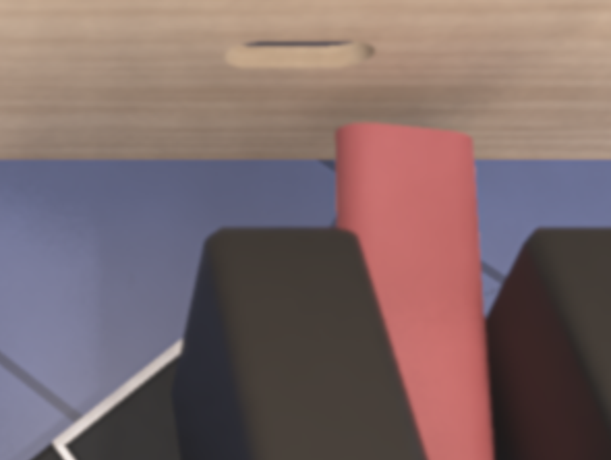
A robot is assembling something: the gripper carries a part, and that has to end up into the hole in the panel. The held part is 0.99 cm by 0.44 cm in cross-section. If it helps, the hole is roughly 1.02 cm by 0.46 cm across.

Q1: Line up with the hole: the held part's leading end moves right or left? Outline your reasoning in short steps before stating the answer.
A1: Tip at (403, 137), hole at (299, 54)
Gap along the axis ≈ 2.9 mm
Pushed straight in, it lands at (397, 100)
Its miss has a component of 90.9 px right
Scale that way ≈ 14.64 px/mm
Offset = 90.9 / 14.64 = 6.2 mm
Answer: Left
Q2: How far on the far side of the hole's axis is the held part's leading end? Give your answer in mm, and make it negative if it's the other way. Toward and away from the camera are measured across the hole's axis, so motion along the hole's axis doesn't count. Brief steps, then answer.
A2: Tip at (403, 137), hole at (299, 54)
Gap along the axis ≈ 2.9 mm
Pushed straight in, it lands at (397, 100)
Its miss has a component of 57.2 px away from the camera
Scale that way ≈ 4.93 px/mm
Offset = 57.2 / 4.93 = 11.6 mm
Answer: 11.6
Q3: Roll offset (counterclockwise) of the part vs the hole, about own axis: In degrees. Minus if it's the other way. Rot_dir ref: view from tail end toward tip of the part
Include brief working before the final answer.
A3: Across its tip, its midline runs from (337, 130) to (469, 143)
Matched to the hole, that would run from (337, 130) to (469, 143)
So it's rolled about 0°
Answer: 0
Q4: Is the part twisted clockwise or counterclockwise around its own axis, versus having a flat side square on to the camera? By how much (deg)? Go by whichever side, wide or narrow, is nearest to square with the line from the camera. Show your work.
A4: Across its tip, its midline runs from (337, 130) to (469, 143)
Square to the camera, that would run from (334, 137) to (474, 136)
So it's rolled about 19° clockwise
Answer: 19° clockwise
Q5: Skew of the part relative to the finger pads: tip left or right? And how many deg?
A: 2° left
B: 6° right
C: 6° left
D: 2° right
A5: B
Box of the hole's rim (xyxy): [224, 41, 375, 67]
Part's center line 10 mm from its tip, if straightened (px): (424, 270)
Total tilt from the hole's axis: 6°
